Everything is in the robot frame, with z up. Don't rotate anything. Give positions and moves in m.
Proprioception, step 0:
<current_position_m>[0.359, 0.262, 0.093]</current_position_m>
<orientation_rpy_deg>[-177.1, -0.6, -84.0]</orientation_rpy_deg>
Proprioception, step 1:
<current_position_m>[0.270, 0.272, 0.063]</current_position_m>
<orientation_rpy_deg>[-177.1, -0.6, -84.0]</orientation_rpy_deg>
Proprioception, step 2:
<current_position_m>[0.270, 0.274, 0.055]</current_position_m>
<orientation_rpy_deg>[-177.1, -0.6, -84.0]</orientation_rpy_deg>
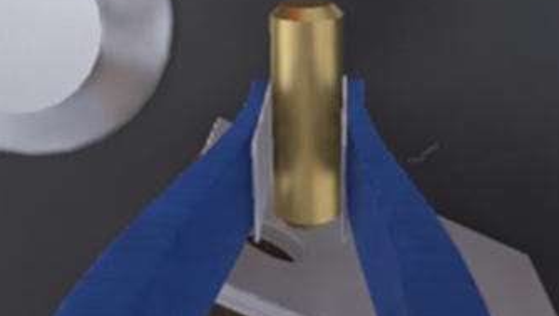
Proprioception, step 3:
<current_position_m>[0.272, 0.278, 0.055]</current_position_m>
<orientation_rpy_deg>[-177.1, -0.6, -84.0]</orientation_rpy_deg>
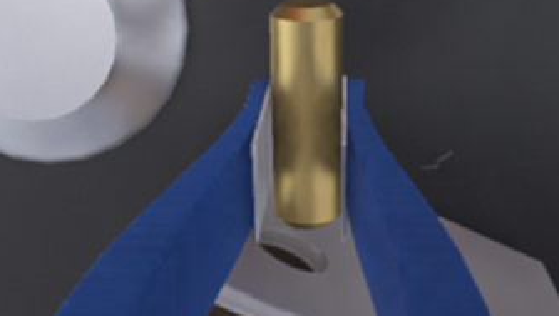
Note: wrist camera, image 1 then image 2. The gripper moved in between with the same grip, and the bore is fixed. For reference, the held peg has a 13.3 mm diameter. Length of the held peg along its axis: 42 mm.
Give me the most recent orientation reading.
[-177.1, -0.6, -84.0]

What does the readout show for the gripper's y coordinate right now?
0.278
